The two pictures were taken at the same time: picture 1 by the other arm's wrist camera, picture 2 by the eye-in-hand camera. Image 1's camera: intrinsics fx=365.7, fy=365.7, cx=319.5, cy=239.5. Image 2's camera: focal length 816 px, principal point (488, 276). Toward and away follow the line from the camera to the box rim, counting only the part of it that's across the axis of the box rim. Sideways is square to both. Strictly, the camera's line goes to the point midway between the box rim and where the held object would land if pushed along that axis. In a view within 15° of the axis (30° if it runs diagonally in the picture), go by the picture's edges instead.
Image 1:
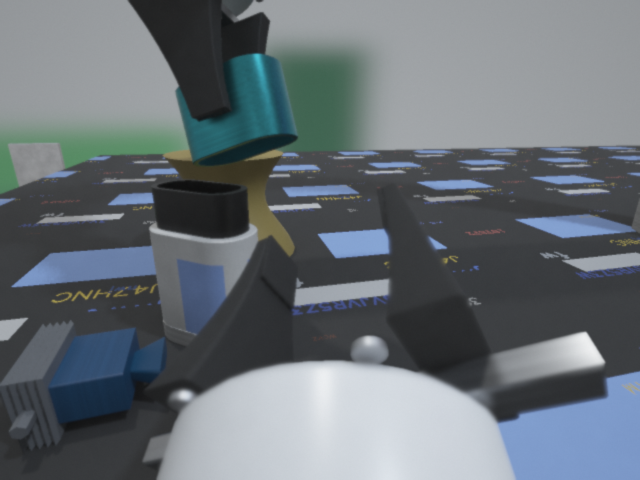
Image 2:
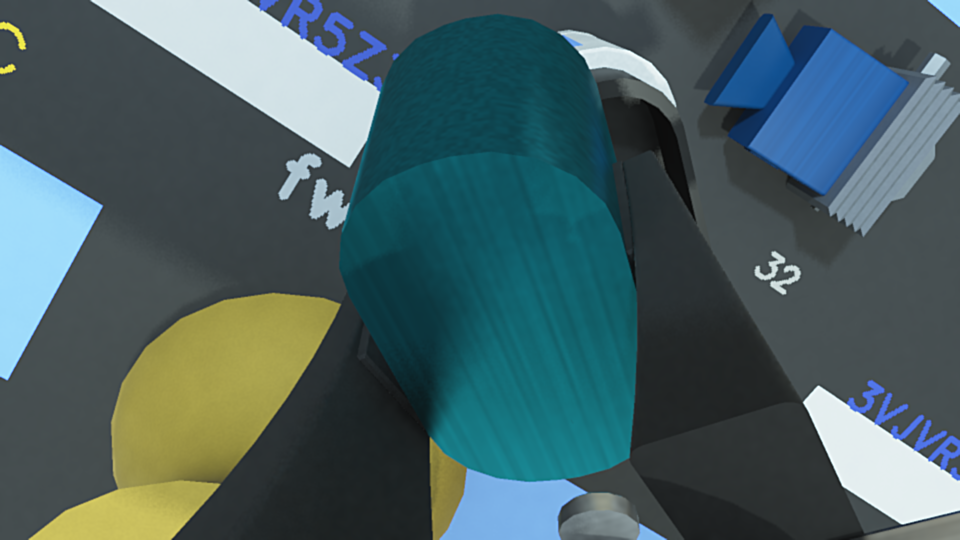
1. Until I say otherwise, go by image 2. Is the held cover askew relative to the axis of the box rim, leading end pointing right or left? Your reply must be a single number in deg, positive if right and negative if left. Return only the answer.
12
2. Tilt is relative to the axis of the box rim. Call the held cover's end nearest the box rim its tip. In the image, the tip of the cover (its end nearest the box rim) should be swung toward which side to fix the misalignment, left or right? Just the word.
left
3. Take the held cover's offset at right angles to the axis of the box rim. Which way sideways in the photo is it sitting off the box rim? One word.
left
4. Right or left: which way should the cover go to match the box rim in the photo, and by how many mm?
Right, 14.3 mm
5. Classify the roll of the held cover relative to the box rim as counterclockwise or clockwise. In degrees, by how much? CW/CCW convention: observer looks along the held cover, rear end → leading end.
1° counterclockwise
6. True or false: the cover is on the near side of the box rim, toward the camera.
True
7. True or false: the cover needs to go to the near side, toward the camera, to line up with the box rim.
False
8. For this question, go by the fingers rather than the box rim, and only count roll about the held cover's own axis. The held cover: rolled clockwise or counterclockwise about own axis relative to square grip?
Clockwise
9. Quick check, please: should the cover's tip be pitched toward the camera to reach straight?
No
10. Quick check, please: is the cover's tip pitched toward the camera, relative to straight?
Yes
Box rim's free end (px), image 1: (198, 186)
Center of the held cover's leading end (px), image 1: (245, 152)
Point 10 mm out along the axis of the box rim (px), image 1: (196, 164)
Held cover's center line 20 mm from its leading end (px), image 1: (235, 110)
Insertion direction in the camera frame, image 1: [-0.01, 0.94, 0.34]
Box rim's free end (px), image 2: (629, 218)
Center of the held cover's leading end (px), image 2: (514, 185)
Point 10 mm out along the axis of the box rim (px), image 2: (640, 234)
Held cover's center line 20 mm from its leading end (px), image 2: (514, 270)
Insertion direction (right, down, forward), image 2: [-0.02, -0.33, 0.94]
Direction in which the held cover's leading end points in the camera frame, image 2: [0.03, -0.65, 0.76]
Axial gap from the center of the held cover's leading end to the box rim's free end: 15.0 mm
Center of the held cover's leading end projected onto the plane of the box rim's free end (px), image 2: (510, 165)
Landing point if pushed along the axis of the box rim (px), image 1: (247, 182)
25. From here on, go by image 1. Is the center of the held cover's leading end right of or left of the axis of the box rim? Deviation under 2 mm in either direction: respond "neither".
Right
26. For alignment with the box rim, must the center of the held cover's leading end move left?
Yes
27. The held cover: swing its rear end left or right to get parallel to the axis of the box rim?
Right
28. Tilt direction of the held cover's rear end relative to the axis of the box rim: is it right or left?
Left
